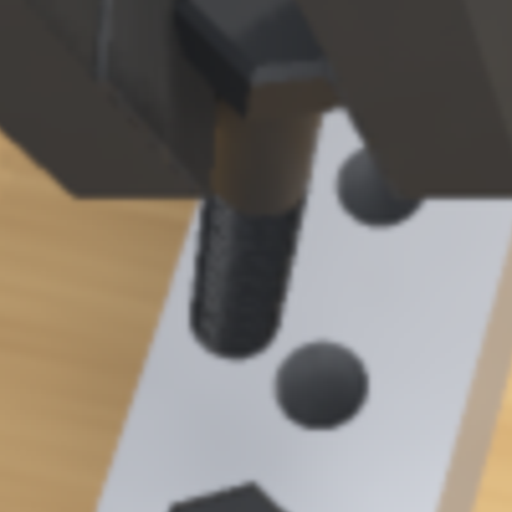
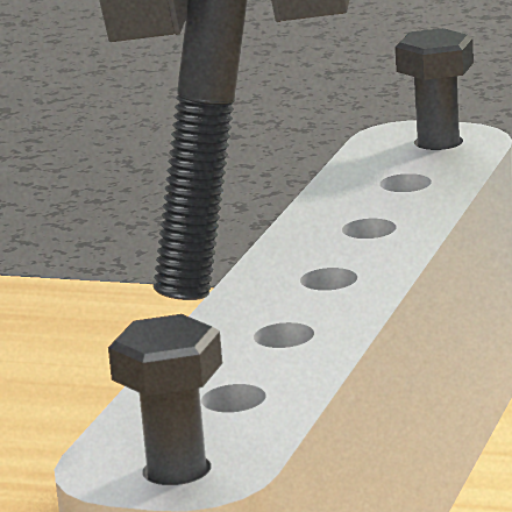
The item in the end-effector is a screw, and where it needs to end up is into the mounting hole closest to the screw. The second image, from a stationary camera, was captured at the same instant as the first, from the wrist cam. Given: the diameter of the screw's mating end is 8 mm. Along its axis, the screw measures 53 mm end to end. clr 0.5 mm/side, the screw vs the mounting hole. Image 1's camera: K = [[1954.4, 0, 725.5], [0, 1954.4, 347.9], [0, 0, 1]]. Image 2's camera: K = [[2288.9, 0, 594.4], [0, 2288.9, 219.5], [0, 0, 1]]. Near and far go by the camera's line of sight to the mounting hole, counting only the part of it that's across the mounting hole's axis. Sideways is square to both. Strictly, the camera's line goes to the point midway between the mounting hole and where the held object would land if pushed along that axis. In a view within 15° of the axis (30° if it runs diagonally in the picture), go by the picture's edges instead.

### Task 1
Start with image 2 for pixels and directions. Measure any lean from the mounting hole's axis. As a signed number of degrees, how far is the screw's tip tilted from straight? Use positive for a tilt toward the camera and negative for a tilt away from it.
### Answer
+5°
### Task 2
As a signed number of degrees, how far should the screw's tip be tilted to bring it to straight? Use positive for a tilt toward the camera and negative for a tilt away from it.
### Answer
-5°
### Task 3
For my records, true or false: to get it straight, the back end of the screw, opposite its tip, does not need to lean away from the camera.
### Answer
True
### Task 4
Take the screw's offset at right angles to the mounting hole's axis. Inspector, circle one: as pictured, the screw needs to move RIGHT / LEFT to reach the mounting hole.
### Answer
Right
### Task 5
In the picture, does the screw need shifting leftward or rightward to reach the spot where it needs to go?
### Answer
It needs shifting rightward.
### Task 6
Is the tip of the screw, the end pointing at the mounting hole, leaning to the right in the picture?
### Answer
No
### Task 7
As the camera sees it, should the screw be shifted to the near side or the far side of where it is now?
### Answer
the near side
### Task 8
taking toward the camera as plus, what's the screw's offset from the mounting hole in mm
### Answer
-2.3 mm
